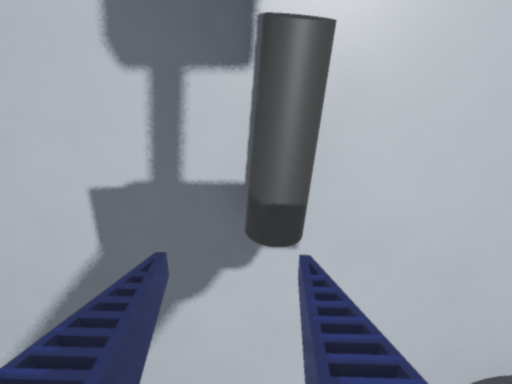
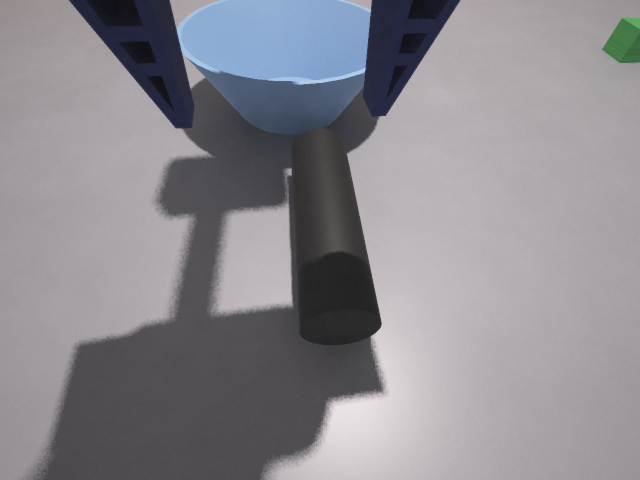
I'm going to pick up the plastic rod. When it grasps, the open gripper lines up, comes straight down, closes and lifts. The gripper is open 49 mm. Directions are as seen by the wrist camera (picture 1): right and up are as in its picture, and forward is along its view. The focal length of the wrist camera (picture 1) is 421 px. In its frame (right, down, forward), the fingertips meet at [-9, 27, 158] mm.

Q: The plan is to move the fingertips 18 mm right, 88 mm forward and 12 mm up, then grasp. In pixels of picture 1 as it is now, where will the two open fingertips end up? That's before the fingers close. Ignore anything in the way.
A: [229, 216] and [313, 218]

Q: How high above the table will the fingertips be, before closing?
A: 10 mm

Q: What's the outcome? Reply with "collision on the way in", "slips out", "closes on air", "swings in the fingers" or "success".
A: success
